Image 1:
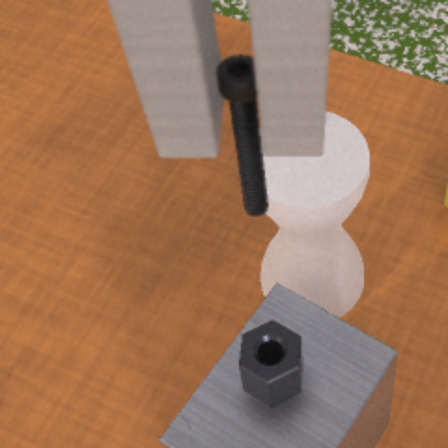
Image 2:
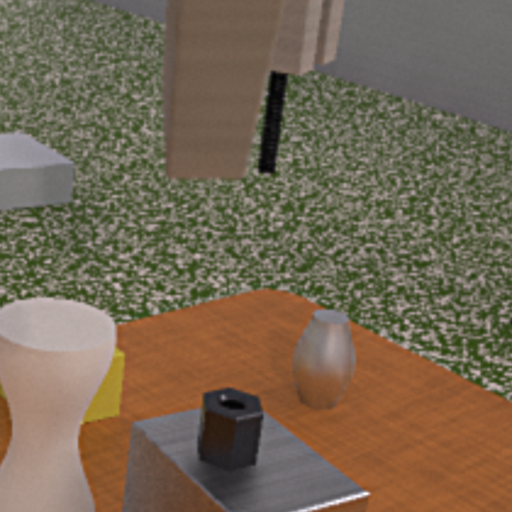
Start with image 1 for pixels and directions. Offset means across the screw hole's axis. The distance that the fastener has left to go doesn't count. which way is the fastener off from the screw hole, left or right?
right
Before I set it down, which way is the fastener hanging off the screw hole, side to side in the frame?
Right
